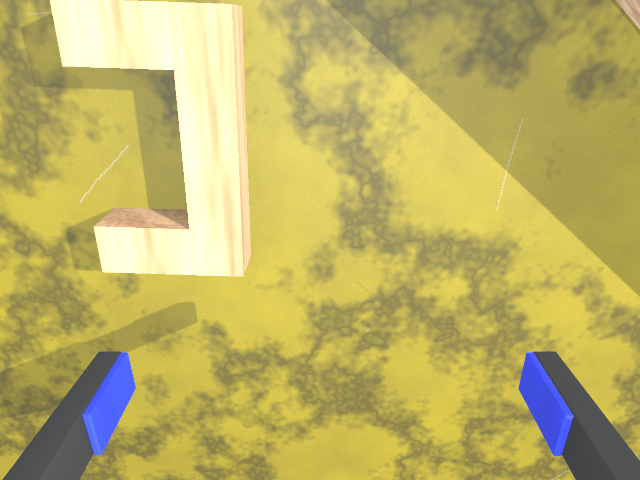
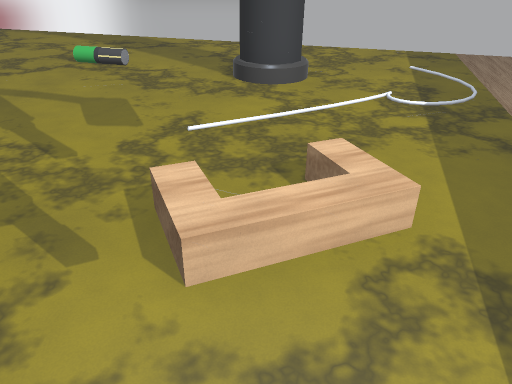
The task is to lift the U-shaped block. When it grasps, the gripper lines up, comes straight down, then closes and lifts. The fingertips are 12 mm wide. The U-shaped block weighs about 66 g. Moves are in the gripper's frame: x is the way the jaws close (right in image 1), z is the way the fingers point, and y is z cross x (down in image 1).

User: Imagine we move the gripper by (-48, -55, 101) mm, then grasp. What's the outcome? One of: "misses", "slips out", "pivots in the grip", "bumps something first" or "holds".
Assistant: holds

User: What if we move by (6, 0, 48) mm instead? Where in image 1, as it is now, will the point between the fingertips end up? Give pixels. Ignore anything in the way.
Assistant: (342, 279)

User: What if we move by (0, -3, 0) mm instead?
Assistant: (326, 361)
